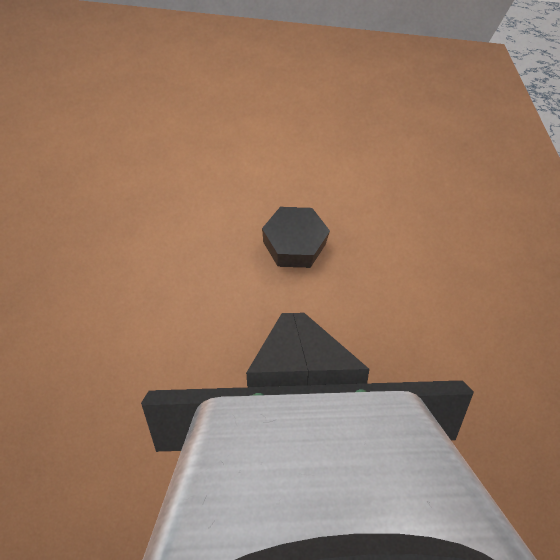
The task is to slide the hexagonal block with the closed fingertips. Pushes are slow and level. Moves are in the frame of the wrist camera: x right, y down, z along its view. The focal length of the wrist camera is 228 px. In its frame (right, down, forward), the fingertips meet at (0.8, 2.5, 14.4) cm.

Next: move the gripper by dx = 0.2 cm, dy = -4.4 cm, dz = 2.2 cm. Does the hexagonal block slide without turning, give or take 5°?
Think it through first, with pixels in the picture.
The push goes from (292, 319) to (294, 253).
In the picture, it goes mostly up.
The center of mass is at (295, 236).
The push's line passes through the center of mass.
Pushing up, through the center of mass, slides it with almost no turn.
Answer: Yes

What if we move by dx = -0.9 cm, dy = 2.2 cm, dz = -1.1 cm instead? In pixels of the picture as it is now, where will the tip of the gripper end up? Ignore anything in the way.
(278, 361)

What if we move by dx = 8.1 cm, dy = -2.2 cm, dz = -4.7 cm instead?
(490, 286)

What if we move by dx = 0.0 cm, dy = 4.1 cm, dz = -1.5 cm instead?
(294, 396)

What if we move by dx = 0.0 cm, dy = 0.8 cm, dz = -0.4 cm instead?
(292, 334)
